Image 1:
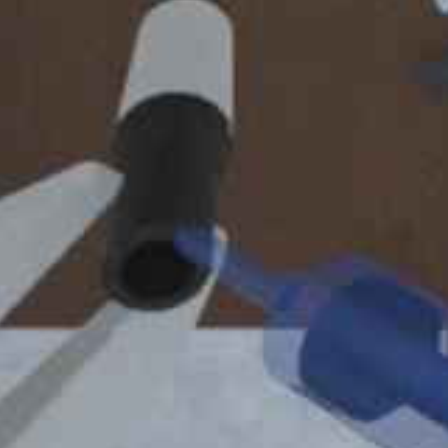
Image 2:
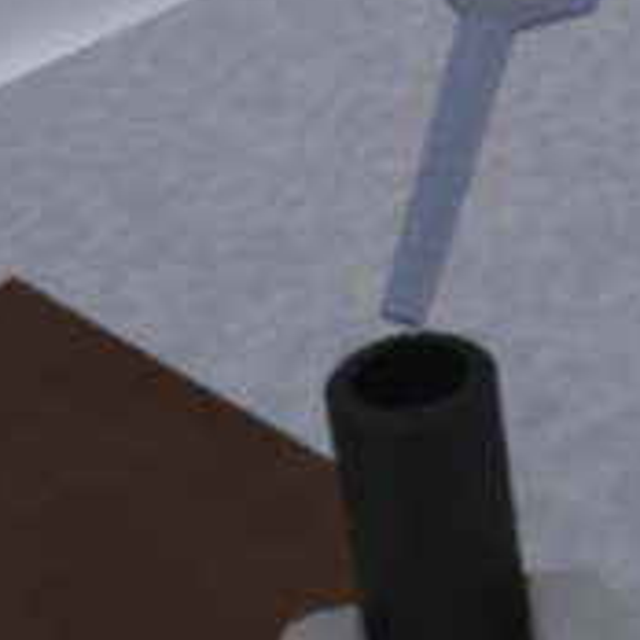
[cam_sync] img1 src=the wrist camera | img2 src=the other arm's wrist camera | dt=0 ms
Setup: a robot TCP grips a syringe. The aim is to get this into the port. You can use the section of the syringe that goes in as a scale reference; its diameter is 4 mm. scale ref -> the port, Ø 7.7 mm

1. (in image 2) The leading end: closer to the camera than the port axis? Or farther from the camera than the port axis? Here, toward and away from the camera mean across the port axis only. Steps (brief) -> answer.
Image 2: leading end at (401, 320), port at (409, 373)
Image 1: leading end at (188, 239), port at (157, 270)
Let g be the gap along the axis, d the offset away from image 2's camera, and s the offset to the right in image 2
s ≈ 0.0 mm
In image 2 it looks 3.5 mm out along the axis: 0.86 g + 0.51 d = 3.5
In image 1 it looks -3.3 mm out along the axis: 0.48 g - 0.74 d + 0.46 s = -3.3
Solving: g = 1.0 mm, d = 5.1 mm
So: Farther
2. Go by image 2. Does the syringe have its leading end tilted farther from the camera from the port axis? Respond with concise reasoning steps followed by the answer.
If it were straight, the syringe would be seen about 61° from end-on
It's seen about 83° from end-on
Its back end leans 83 - 61 = 22° farther from the camera, so its leading end points closer to the camera
So: No
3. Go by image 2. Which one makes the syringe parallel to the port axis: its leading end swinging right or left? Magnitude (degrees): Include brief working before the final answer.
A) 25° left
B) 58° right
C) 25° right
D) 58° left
Leading end at (401, 320)
10 mm back along its center line: (443, 177)
If it were straight, that would be at (381, 185)
The difference has a component of 64.0 px right
At about 15.08 px/mm, that's 64.0 / 15.08 = 4.2 mm
Its back end leans asin(4.2 / 10) = 25° that way, so its leading end points left
So: C
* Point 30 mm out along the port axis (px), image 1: (136, 436)
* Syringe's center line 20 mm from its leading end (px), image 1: (299, 304)
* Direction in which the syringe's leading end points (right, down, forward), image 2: [-0.28, 0.96, -0.10]
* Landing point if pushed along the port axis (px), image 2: (403, 334)
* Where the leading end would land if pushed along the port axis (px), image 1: (188, 235)
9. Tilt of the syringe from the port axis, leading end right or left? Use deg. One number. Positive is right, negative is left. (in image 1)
-33
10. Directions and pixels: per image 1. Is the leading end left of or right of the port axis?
Right
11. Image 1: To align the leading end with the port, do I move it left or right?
Left
